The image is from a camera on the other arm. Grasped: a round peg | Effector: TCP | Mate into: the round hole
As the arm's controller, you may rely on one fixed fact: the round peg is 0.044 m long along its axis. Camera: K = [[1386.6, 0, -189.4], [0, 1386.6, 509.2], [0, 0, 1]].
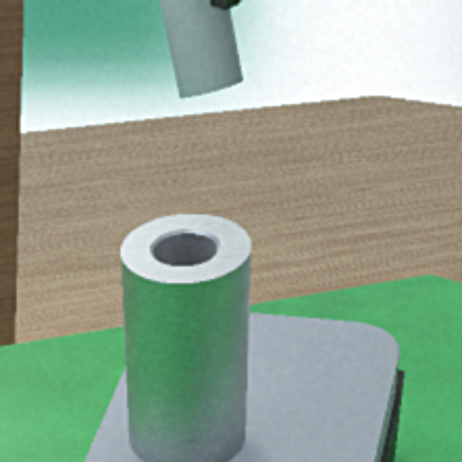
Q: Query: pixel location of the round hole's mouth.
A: (185, 247)

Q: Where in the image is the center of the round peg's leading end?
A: (211, 89)

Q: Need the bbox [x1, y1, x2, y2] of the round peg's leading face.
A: [179, 80, 243, 98]

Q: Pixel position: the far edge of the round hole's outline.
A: (185, 230)

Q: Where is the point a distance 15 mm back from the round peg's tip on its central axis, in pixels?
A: (197, 18)

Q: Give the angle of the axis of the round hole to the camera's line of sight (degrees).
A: 57°

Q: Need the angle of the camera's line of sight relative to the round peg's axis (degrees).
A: 84°

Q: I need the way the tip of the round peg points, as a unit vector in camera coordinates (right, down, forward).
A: [0.28, 0.91, 0.30]

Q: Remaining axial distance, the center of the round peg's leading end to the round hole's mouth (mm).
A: 29.9 mm

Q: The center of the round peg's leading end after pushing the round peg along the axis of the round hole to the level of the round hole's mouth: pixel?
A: (210, 210)

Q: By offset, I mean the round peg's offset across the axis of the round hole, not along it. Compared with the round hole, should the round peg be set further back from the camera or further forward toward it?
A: Further forward

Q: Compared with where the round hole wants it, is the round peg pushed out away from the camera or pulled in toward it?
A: Pushed out

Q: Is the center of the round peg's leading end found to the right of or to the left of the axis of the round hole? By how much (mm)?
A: right, 5.5 mm

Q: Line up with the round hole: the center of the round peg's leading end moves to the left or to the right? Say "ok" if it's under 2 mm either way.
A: left

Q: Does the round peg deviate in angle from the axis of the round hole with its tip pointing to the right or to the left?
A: right

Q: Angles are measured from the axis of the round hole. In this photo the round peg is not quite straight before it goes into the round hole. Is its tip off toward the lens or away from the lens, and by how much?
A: Toward the lens, 21°

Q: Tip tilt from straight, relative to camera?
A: 21° toward the camera.
